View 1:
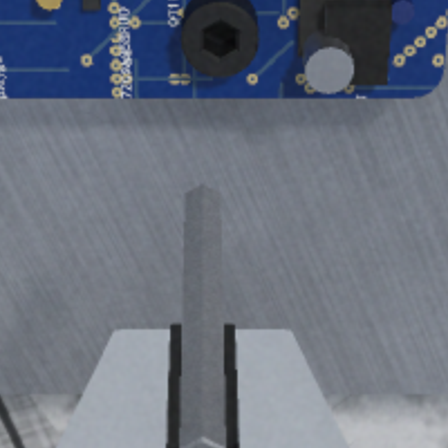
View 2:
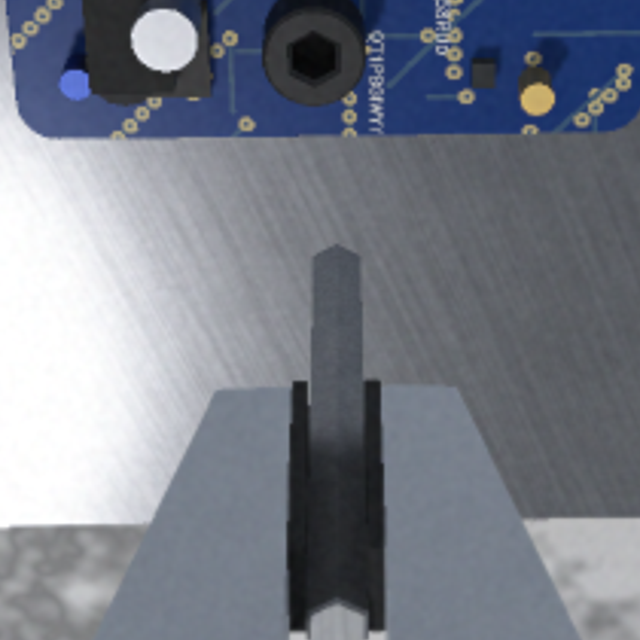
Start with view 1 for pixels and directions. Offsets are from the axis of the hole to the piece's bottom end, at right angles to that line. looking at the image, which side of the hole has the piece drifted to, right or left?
left
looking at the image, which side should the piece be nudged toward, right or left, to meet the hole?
right
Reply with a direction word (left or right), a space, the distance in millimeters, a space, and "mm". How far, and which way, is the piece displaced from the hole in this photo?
left 2 mm
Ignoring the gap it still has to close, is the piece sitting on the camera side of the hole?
No
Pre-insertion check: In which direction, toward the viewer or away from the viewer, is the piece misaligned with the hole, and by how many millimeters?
Away from the viewer, 1 mm
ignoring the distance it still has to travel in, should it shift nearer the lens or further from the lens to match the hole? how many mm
nearer the lens, 1 mm
